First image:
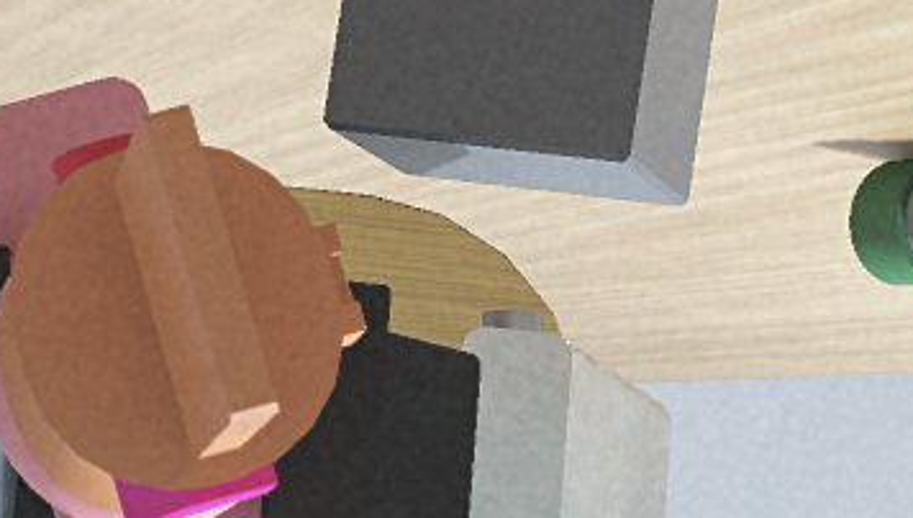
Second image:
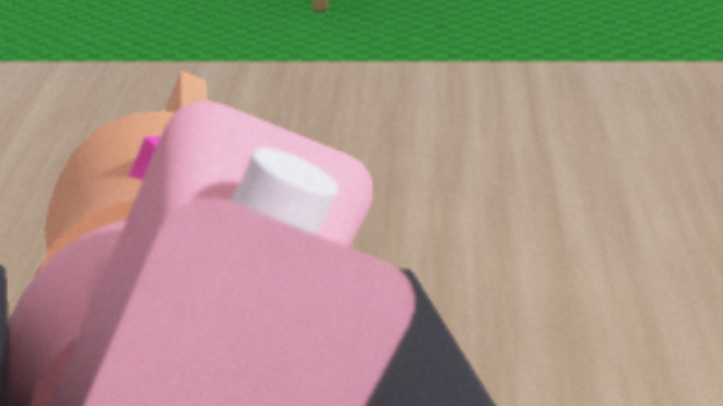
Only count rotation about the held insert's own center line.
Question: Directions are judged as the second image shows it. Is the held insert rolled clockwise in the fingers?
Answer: Yes
